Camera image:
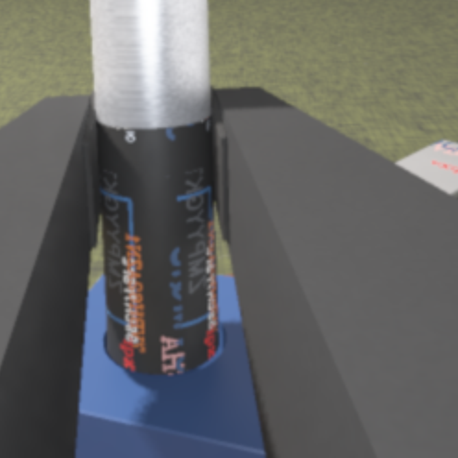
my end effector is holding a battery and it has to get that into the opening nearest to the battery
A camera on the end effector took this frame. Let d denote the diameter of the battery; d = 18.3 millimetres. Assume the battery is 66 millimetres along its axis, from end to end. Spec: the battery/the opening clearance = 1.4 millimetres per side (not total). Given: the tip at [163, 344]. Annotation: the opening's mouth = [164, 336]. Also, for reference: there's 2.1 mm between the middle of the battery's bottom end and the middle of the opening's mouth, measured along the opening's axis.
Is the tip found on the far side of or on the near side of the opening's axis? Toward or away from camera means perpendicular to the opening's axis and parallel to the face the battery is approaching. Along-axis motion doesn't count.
Near side
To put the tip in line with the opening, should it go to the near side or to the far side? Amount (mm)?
5 mm to the far side
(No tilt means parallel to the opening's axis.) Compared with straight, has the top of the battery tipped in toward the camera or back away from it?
It has tipped 5 degrees back away from the camera.
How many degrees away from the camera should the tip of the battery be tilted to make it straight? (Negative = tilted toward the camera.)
5°
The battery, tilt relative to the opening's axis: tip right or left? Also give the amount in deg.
0°
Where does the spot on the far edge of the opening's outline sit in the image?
[163, 302]
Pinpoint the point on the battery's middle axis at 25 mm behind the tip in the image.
[157, 195]
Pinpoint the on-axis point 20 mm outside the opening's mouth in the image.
[159, 227]
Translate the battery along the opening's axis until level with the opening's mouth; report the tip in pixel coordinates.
[164, 356]
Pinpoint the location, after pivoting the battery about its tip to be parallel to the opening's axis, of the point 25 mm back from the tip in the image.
[156, 200]
